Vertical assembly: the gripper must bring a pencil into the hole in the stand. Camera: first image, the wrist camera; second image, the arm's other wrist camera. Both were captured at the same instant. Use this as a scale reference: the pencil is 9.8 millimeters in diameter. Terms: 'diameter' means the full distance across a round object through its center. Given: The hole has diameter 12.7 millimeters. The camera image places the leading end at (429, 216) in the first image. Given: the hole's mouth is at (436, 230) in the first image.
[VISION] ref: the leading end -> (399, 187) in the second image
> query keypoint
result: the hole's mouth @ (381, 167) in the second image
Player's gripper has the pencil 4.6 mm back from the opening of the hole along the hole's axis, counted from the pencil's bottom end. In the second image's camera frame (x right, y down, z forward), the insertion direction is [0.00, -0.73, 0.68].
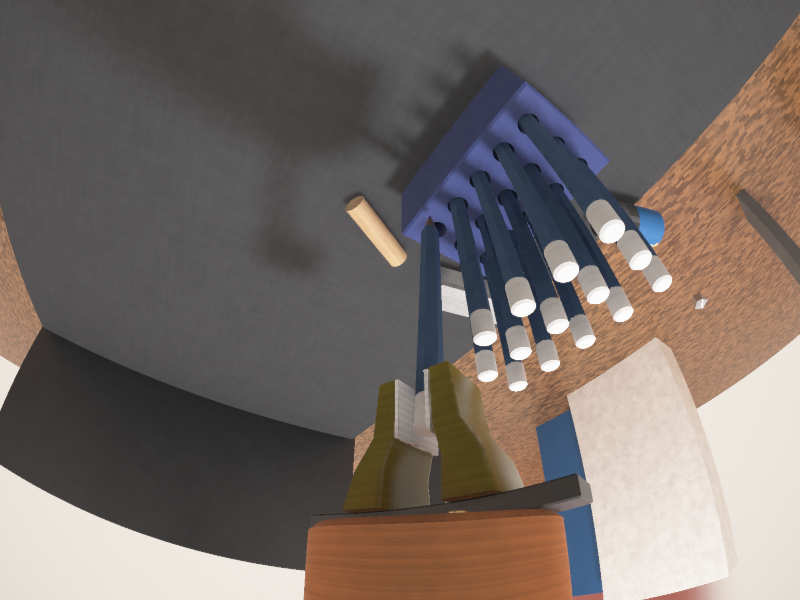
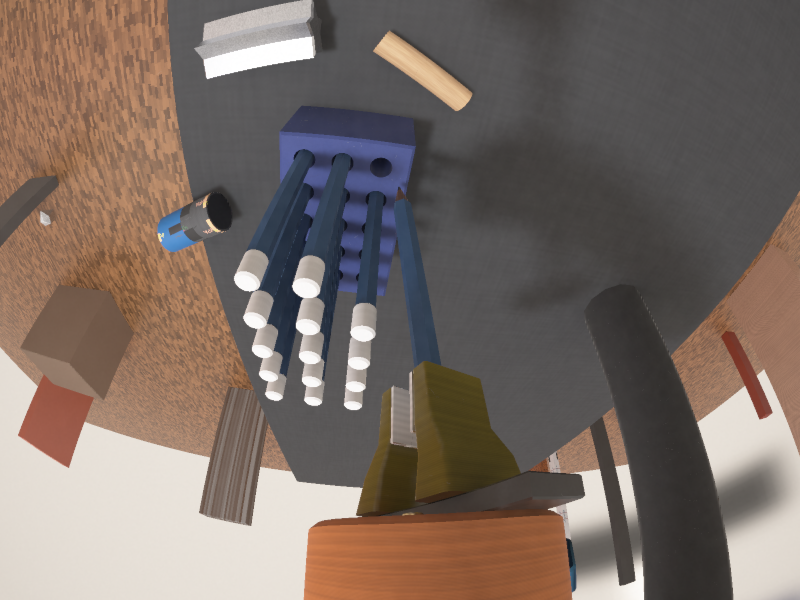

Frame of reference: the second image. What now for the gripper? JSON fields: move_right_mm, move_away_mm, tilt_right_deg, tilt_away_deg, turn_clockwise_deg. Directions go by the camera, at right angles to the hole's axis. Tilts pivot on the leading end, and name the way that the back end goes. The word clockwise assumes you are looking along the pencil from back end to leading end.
{"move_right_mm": -10.7, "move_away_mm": -9.7, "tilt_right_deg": -6, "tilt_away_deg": -4, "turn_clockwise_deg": 0}
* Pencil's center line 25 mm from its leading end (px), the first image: (430, 238)
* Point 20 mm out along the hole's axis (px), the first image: (439, 249)
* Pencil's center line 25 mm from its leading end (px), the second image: (403, 213)
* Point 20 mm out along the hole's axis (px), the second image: (379, 184)
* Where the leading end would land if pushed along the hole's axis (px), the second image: (399, 183)
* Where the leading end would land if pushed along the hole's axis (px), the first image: (429, 212)

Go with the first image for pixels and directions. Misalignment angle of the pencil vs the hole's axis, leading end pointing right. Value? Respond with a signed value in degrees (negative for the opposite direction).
3

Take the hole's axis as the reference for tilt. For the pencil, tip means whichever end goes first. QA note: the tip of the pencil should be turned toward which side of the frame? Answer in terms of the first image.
Left

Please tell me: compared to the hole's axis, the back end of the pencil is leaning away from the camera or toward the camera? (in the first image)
Toward

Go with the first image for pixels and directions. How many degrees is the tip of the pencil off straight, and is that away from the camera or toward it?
6°, away from the camera
